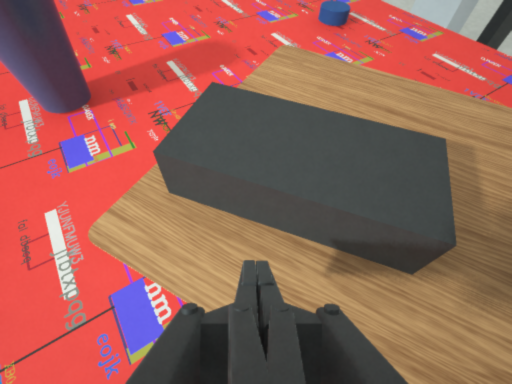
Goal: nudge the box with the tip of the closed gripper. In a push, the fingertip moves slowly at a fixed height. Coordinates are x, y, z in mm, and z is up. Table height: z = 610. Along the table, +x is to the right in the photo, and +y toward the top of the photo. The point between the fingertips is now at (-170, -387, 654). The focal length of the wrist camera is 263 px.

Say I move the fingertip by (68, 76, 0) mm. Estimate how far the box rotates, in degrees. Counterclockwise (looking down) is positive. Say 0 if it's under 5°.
23
